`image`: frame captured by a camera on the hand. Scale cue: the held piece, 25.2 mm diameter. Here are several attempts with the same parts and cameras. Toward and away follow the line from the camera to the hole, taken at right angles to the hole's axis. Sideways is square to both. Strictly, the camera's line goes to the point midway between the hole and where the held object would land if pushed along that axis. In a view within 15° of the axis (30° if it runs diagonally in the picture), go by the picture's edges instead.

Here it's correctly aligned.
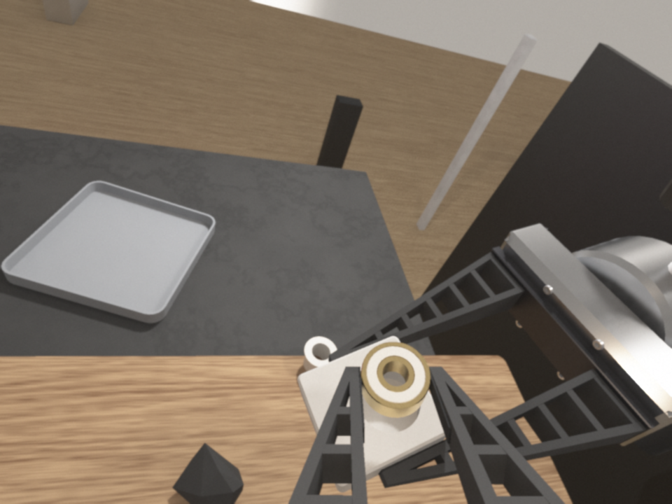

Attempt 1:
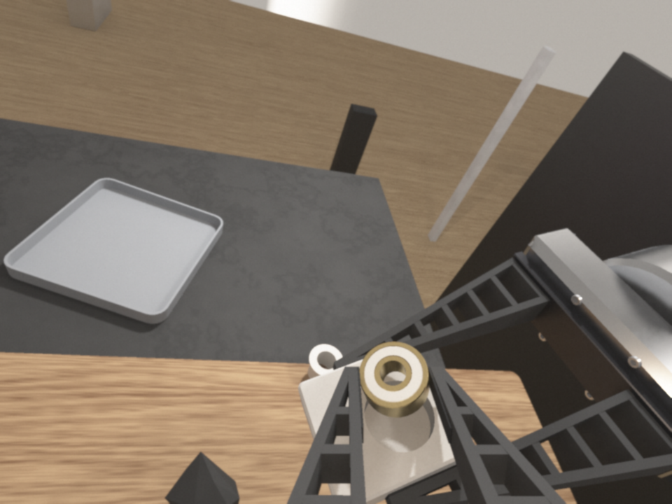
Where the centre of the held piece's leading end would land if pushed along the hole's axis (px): x=394, y=387

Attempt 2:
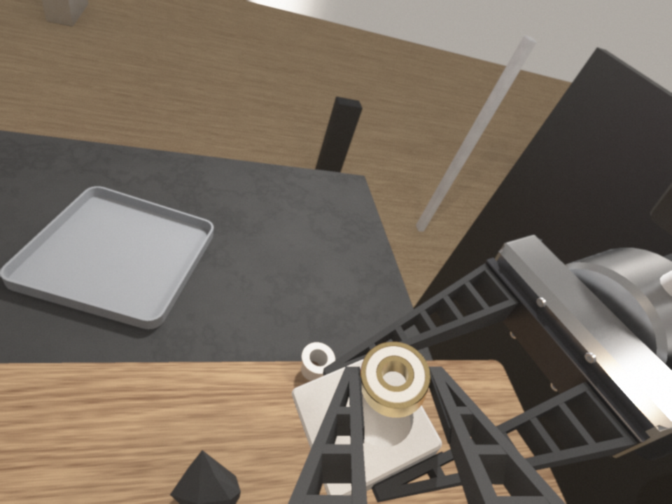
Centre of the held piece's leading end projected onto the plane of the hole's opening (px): x=388, y=403

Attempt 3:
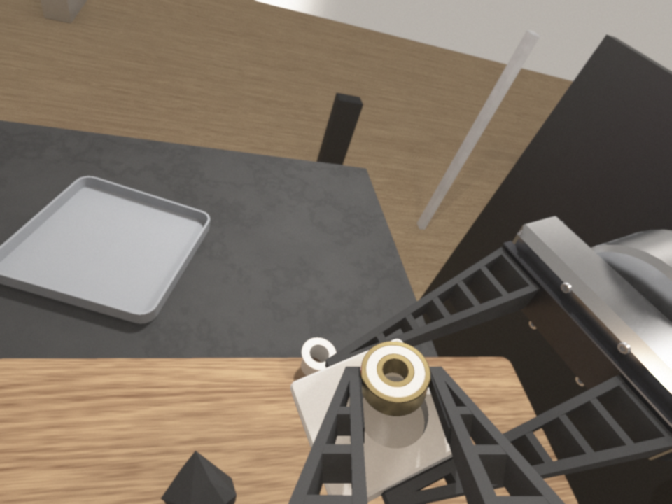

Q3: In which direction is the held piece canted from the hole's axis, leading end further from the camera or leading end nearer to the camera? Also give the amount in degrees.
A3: Nearer, 8°
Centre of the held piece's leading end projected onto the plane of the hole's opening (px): x=392, y=386

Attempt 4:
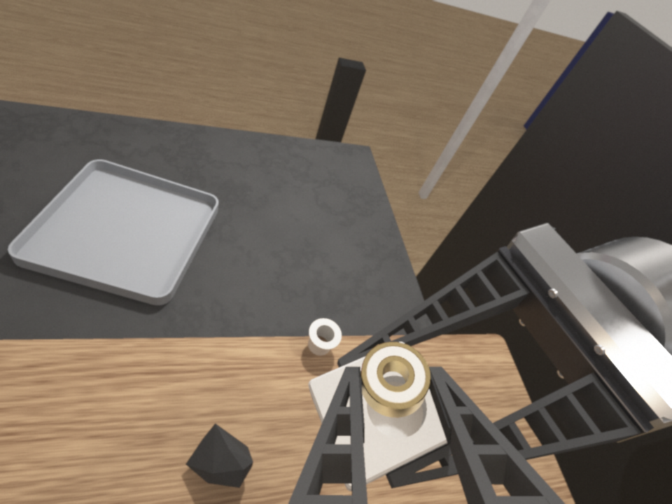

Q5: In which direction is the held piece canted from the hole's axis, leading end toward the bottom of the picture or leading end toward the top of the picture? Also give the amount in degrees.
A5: Down, 5°
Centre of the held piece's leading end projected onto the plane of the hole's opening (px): x=386, y=400

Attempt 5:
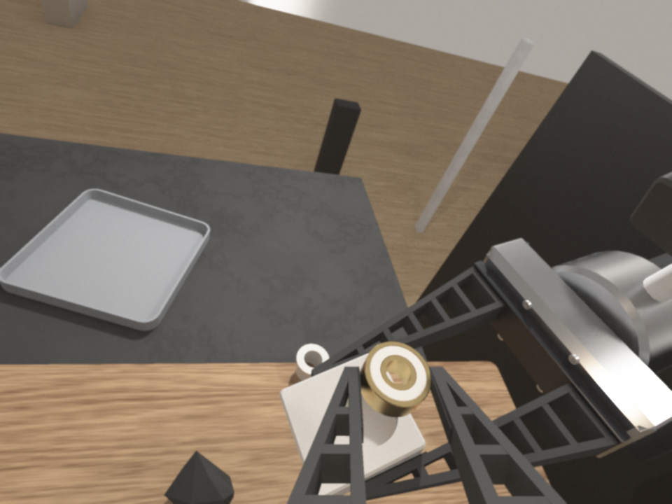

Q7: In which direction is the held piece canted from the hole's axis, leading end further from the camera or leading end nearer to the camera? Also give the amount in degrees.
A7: Nearer, 6°
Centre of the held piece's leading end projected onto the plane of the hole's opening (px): x=385, y=407

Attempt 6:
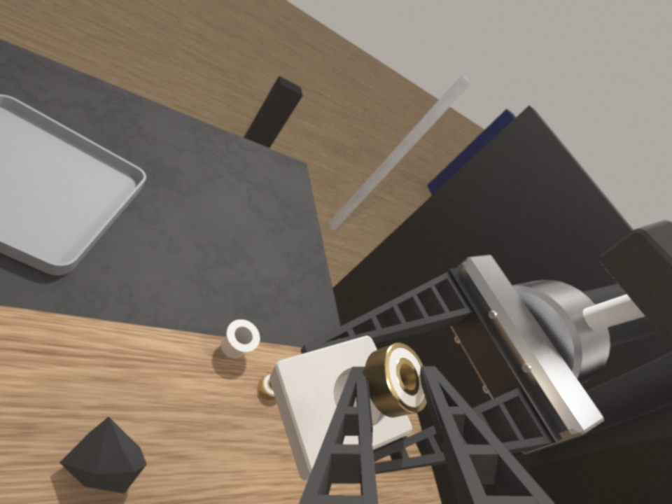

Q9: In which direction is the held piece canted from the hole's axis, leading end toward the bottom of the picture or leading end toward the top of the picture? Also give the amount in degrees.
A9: Up, 2°
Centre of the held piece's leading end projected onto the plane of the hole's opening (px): x=362, y=403

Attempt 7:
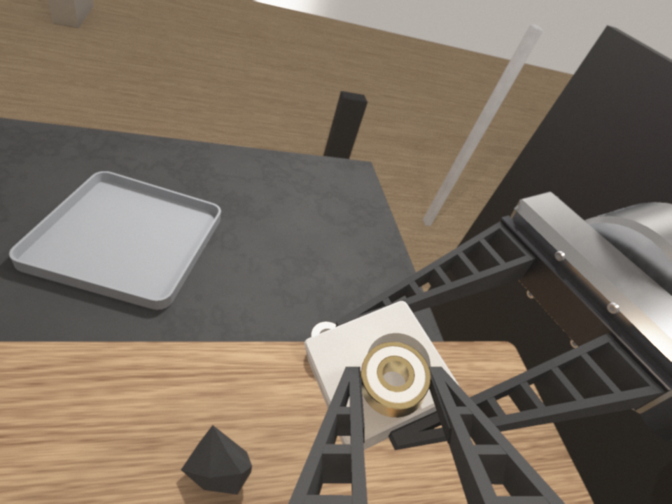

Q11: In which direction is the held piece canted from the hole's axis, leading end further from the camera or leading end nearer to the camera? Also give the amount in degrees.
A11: 0°
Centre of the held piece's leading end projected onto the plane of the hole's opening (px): x=392, y=387
